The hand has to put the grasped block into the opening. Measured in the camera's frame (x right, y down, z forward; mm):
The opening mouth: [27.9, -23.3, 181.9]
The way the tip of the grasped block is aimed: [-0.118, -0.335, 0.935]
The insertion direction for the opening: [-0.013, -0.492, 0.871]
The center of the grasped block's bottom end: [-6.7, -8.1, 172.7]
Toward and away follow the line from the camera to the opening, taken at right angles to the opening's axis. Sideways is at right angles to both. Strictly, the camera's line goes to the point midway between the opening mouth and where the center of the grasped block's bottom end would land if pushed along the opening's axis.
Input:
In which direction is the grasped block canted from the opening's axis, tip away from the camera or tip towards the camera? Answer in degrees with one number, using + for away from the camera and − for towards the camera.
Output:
9

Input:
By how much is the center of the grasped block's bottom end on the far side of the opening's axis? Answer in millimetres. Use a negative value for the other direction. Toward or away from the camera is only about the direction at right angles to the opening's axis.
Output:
2.7

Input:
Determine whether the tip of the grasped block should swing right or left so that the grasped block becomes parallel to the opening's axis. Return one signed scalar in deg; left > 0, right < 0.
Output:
-8

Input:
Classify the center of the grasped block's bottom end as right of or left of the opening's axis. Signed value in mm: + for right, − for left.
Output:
-35.8
